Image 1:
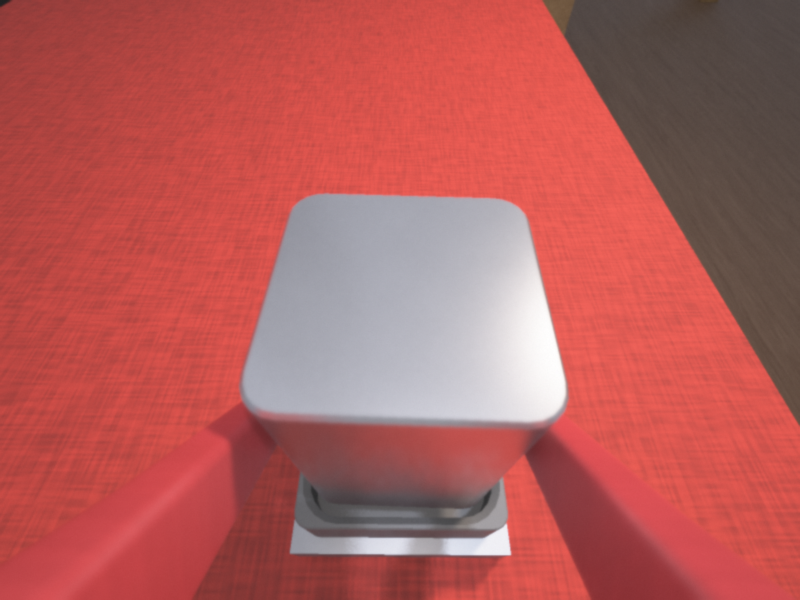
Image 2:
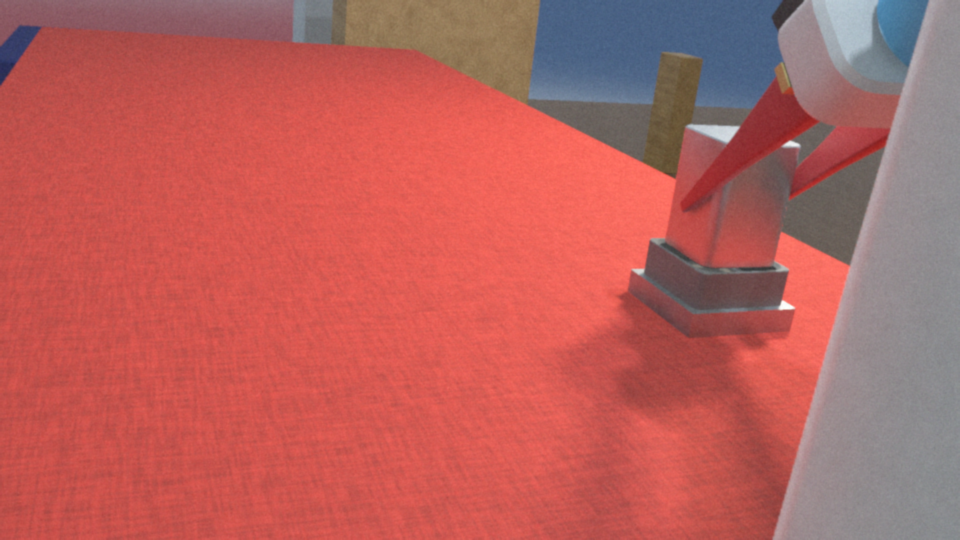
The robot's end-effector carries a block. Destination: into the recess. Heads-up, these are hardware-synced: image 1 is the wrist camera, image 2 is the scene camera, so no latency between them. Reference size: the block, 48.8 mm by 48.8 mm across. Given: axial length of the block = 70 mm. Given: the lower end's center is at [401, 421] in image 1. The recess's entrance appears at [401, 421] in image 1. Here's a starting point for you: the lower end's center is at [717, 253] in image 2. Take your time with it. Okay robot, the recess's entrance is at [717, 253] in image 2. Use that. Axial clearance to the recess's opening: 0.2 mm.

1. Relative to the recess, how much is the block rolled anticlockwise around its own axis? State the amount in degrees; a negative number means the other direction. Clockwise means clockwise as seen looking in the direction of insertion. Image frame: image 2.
-2
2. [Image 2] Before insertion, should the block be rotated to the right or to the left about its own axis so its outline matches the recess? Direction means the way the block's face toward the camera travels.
Right
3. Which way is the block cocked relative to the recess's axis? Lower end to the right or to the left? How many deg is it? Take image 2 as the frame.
0°
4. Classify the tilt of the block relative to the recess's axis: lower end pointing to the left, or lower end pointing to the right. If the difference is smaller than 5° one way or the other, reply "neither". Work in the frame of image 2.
neither
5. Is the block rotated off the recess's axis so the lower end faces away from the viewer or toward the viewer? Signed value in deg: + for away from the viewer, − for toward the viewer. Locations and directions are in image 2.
0
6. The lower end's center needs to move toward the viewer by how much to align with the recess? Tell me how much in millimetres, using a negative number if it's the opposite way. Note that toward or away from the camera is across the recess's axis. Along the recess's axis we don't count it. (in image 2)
-0.1
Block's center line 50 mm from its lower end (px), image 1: [404, 341]
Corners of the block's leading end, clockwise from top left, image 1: [337, 352], [470, 357], [482, 507], [315, 500]
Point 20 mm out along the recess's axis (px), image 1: [402, 396]
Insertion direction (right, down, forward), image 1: [-0.01, 0.59, 0.80]
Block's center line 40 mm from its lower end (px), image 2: [731, 186]
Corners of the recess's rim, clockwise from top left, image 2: [654, 239], [729, 238], [784, 268], [704, 271]
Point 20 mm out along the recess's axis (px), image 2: [724, 220]
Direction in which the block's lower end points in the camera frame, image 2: [-0.10, 0.93, 0.34]
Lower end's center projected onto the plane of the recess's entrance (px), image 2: [717, 253]
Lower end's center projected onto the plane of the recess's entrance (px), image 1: [401, 421]
